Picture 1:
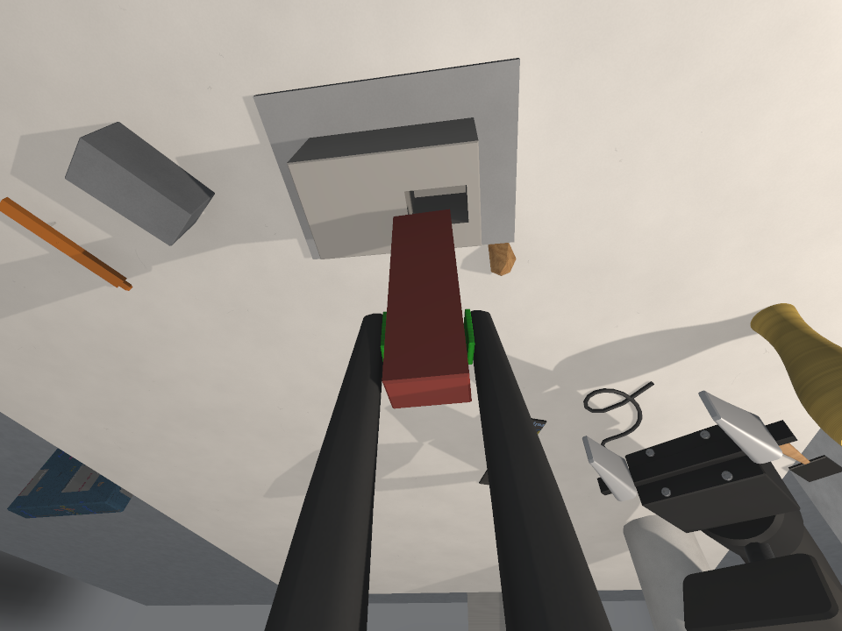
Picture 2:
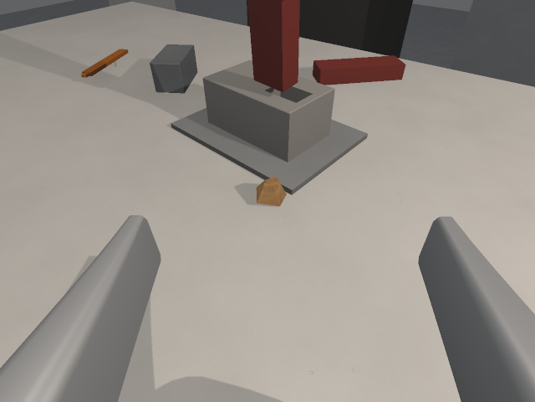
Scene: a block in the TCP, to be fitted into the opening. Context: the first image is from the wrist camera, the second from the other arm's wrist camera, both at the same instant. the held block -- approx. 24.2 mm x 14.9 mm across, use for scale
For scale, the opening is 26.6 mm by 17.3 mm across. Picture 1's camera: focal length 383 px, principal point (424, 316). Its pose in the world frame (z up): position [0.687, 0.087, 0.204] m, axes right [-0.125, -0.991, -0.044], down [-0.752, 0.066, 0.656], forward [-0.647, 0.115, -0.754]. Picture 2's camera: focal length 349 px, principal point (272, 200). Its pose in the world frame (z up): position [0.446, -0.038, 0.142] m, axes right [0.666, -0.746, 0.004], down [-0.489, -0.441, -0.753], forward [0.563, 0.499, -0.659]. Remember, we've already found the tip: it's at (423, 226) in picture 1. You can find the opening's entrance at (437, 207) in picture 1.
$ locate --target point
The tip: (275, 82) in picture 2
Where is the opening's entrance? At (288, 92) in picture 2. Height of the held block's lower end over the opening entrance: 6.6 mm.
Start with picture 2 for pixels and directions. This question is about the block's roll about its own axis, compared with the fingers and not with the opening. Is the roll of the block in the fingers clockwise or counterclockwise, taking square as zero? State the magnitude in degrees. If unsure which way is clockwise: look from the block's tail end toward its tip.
Counterclockwise, 6 degrees
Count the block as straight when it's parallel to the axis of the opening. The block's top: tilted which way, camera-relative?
Toward the camera.
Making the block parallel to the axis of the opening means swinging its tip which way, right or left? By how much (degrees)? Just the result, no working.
Left, 2 degrees
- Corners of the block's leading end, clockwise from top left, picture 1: (395, 216), (448, 209), (451, 236), (400, 242)
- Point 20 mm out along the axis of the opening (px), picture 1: (436, 229)
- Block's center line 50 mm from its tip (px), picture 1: (426, 308)
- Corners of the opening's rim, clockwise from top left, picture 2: (264, 90), (281, 82), (313, 93), (296, 102)
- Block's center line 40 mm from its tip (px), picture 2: (273, 14)
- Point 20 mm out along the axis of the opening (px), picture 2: (289, 60)
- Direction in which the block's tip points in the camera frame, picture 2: [0.03, 0.67, 0.74]
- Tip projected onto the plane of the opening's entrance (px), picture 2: (275, 92)
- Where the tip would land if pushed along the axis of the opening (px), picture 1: (424, 219)
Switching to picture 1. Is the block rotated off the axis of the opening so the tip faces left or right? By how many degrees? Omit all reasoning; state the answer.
Left, 4 degrees
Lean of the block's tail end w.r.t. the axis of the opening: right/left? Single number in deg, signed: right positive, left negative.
+4
